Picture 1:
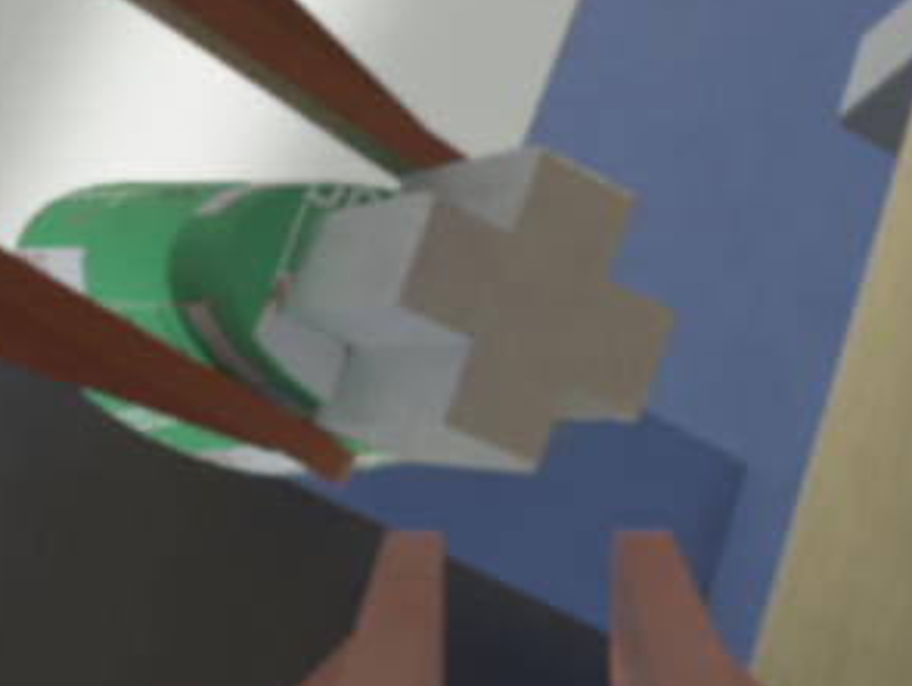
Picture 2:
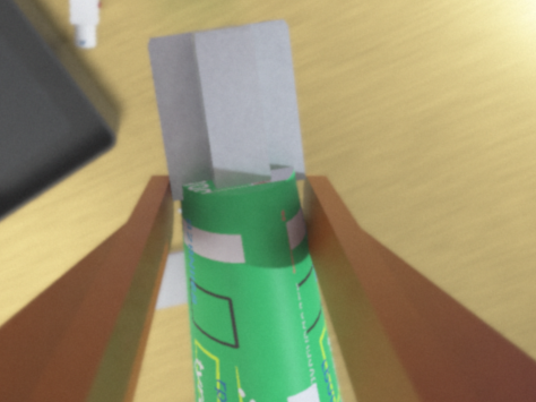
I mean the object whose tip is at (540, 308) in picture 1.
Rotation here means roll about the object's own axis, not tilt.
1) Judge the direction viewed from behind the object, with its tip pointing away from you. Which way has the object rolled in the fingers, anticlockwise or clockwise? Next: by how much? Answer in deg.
7° clockwise
